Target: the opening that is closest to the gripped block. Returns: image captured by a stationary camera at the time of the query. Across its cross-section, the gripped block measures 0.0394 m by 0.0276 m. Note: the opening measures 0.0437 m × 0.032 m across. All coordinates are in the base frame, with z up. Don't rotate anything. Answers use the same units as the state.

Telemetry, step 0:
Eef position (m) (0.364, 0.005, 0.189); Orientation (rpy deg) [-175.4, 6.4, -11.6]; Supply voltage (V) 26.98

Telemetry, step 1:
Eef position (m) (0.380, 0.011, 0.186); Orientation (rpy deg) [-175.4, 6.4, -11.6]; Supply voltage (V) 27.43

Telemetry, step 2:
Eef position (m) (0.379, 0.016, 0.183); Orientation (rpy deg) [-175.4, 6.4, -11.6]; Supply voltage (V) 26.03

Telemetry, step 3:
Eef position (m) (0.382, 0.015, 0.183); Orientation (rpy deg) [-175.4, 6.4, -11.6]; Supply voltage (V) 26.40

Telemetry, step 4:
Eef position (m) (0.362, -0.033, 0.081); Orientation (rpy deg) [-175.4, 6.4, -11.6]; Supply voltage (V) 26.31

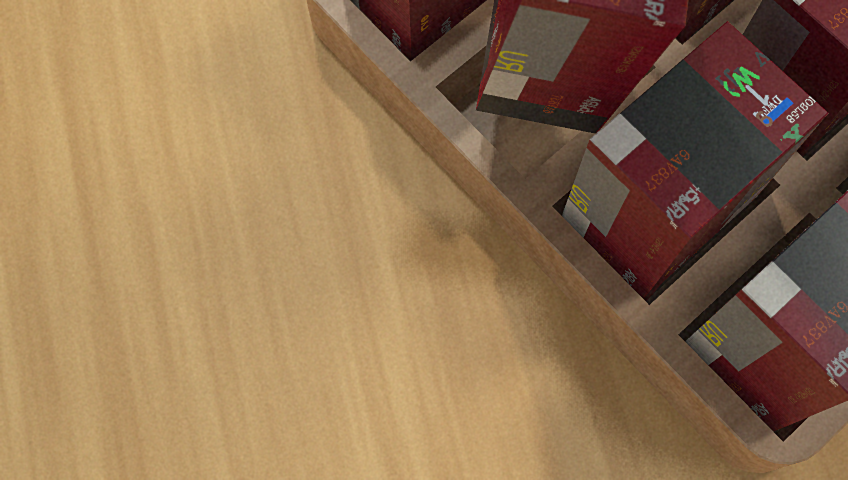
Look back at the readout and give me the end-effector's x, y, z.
(0.362, -0.033, 0.081)
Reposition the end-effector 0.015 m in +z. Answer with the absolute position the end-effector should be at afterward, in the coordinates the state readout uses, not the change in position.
(0.362, -0.033, 0.096)
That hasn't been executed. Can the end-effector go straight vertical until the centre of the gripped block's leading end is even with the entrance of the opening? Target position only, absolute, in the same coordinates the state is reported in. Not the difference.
(0.362, -0.033, 0.062)
